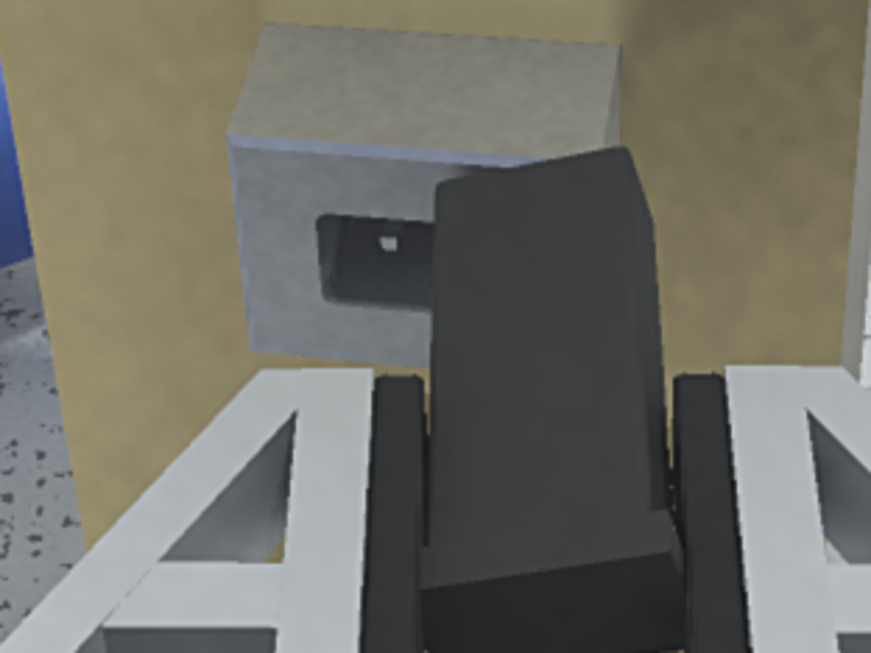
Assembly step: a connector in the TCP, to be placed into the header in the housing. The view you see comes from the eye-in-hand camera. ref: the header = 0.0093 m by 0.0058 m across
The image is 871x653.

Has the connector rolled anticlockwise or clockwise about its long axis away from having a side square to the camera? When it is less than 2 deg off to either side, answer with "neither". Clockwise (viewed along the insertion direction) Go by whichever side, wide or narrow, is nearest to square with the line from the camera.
Anticlockwise
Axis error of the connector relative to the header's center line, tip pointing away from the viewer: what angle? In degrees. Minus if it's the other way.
-2
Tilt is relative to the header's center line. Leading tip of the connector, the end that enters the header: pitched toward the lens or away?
Toward the lens
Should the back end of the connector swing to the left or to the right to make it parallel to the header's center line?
Left
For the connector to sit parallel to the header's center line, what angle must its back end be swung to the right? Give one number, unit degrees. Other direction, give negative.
-8
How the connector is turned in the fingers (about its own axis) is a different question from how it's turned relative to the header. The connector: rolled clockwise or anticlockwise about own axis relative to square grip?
Anticlockwise
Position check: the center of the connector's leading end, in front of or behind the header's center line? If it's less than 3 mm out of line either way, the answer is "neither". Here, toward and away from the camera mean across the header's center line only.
In front
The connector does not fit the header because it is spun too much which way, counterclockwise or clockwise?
counterclockwise
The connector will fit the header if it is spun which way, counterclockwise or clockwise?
clockwise
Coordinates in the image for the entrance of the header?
[414, 267]
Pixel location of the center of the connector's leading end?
[544, 202]
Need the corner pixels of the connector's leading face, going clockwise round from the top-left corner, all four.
[432, 178], [627, 139], [656, 226], [465, 261]
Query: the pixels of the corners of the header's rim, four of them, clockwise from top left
[314, 212], [511, 228], [513, 321], [322, 303]
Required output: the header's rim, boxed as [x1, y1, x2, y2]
[314, 212, 513, 321]
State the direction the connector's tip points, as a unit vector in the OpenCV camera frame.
[0.08, -0.64, 0.76]
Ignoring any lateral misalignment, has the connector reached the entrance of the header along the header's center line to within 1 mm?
Yes
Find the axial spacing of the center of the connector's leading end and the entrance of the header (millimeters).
1 mm
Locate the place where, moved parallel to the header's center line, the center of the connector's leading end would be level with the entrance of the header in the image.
[546, 190]
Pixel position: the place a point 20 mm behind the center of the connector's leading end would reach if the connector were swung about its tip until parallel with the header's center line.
[480, 527]
